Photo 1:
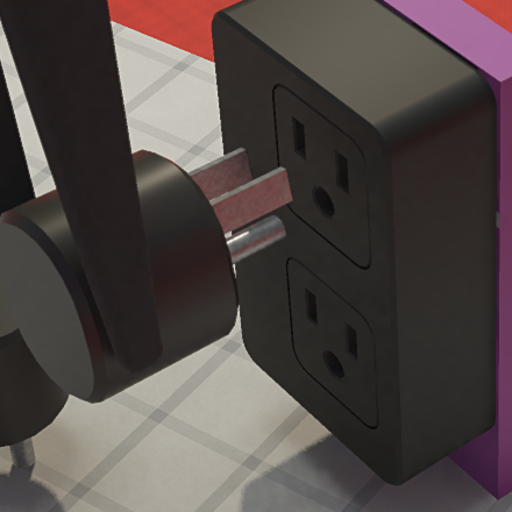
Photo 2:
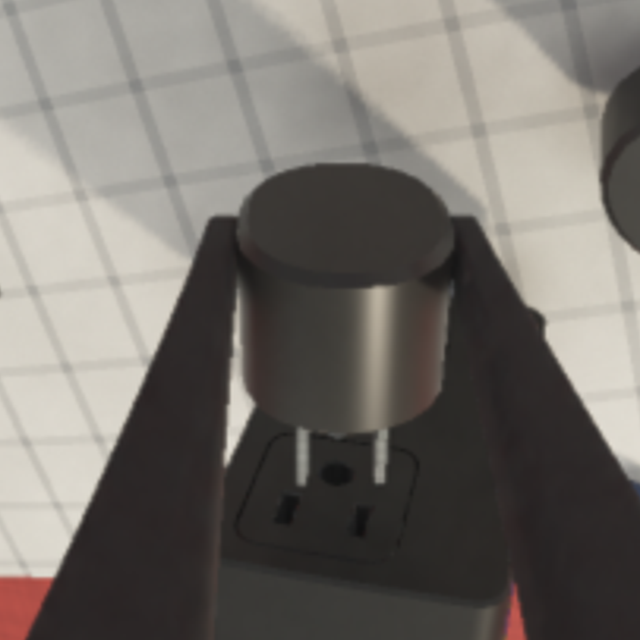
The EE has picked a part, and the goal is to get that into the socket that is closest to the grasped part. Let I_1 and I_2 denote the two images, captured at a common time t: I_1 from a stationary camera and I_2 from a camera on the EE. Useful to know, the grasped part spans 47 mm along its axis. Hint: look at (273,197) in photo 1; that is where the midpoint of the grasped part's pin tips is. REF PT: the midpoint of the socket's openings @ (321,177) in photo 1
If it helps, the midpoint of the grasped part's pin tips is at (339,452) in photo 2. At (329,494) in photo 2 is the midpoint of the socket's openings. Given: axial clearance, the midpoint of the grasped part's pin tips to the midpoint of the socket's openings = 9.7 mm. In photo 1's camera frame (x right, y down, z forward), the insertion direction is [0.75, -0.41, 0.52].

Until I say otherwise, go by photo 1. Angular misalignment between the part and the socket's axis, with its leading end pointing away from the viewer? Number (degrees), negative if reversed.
+1

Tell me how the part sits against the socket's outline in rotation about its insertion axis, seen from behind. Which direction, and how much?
Counterclockwise, 14 degrees

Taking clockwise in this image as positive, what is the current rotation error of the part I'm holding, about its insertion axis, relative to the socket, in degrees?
-14°

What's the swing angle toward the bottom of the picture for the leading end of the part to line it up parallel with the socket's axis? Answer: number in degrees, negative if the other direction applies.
-1
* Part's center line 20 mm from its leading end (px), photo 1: (180,244)
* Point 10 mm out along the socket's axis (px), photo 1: (276,200)
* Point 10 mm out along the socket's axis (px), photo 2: (330,451)
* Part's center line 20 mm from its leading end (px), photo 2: (341,360)
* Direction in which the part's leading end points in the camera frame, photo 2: [0.00, 0.90, 0.44]
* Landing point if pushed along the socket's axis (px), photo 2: (337,494)
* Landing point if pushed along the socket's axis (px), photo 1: (317,175)

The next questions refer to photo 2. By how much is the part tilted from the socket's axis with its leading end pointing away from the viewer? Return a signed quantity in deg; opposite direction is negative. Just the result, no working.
+1
